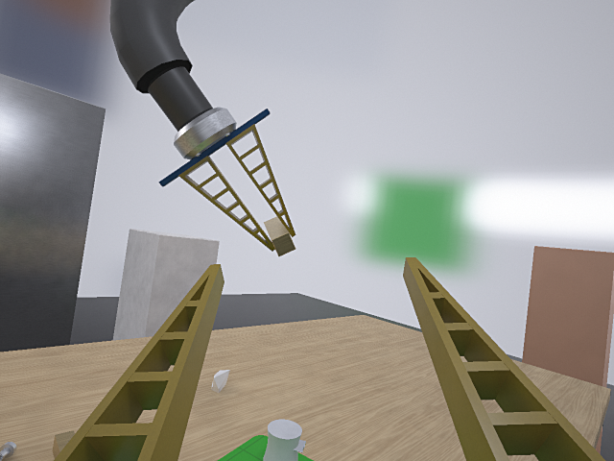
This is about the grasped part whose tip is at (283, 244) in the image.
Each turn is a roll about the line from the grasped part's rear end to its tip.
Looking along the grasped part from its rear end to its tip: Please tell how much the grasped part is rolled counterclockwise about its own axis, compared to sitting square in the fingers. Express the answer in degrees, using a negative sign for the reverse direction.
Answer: 11
